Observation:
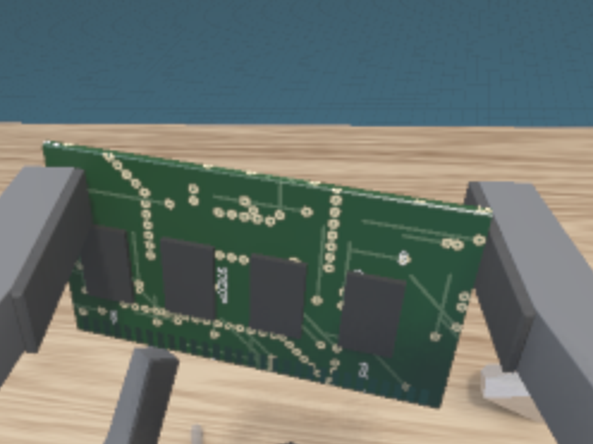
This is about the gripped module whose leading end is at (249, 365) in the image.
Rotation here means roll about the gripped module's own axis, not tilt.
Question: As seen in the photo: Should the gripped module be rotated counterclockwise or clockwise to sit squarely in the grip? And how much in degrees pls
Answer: 14° counterclockwise
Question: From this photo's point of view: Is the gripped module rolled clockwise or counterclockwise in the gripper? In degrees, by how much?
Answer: 14° clockwise
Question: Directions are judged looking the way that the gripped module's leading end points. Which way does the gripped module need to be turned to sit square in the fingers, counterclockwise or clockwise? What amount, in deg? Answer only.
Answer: 14° counterclockwise
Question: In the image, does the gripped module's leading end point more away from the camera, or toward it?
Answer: Away
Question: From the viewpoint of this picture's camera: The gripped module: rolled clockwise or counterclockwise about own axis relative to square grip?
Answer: Clockwise
